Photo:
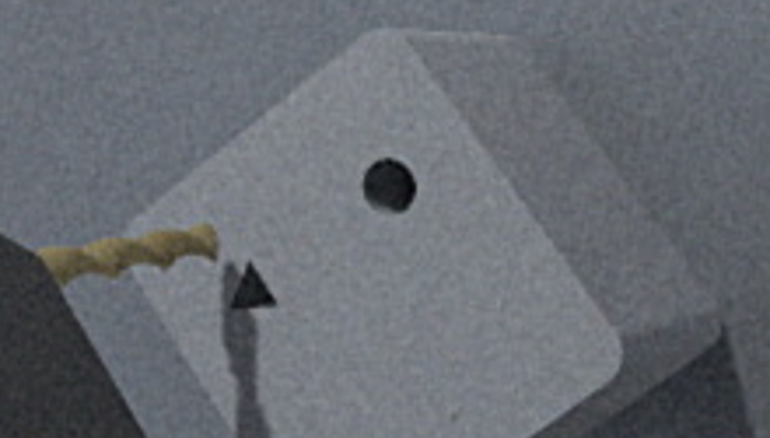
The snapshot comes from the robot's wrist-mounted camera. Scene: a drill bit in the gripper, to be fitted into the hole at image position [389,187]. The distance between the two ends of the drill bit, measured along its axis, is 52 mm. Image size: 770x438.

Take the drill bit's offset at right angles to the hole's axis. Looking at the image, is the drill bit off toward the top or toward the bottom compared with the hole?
It's off toward the bottom of the image.
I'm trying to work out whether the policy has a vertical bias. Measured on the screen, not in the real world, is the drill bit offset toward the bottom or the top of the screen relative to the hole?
Bottom
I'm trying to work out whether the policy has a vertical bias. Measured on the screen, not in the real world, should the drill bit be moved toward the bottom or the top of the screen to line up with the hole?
Top
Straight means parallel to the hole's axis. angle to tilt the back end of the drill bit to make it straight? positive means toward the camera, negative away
+2°
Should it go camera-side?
Yes.
